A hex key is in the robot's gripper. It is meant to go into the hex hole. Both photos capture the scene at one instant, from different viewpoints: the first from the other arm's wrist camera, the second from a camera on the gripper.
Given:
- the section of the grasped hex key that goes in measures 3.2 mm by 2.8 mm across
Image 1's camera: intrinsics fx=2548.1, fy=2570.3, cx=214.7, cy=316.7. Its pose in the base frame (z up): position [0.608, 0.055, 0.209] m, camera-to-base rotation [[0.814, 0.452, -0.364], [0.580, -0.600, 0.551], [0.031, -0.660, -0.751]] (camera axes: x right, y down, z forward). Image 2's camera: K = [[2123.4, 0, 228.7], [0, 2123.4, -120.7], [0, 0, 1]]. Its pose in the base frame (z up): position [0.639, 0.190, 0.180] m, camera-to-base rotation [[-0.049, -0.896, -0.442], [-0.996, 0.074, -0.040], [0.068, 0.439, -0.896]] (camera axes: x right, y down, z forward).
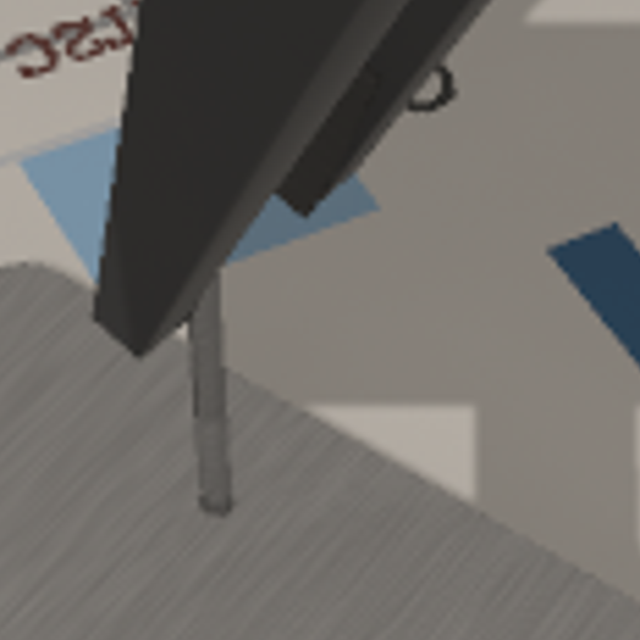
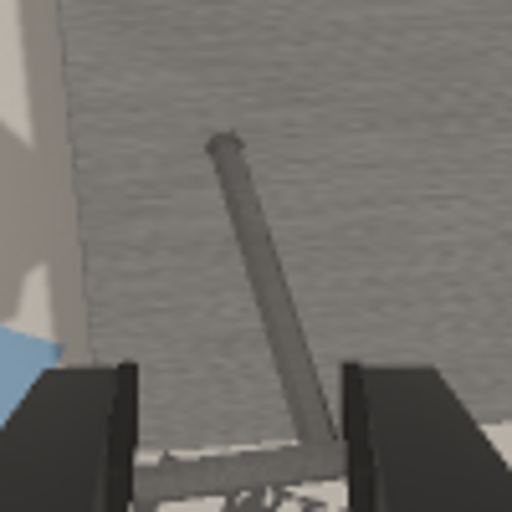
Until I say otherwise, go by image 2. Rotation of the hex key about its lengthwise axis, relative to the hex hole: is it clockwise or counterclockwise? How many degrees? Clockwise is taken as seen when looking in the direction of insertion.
Unclear from this view: somewhere between 15° clockwise and 27° counterclockwise. I'd look again from closer, or from another side.

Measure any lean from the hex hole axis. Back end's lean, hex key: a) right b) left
a

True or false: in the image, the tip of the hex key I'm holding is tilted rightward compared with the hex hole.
False
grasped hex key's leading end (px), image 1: [216, 493]
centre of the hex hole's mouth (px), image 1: [216, 501]
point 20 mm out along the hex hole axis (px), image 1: [223, 372]
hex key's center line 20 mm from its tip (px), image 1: [208, 376]
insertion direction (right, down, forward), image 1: [-0.03, 0.66, 0.75]
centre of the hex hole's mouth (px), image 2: [225, 147]
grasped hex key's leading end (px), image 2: [227, 156]
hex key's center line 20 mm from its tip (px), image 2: [267, 279]
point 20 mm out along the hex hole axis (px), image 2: [239, 270]
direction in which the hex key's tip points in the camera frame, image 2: [-0.18, -0.43, 0.88]
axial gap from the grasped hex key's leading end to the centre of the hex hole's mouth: 2 mm
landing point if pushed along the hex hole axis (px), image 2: [226, 147]
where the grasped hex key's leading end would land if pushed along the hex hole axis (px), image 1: [215, 502]

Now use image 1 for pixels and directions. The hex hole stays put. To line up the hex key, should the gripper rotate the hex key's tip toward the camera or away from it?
Rotate the tip 5° toward the camera.

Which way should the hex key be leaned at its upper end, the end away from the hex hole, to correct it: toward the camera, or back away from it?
Back away from it
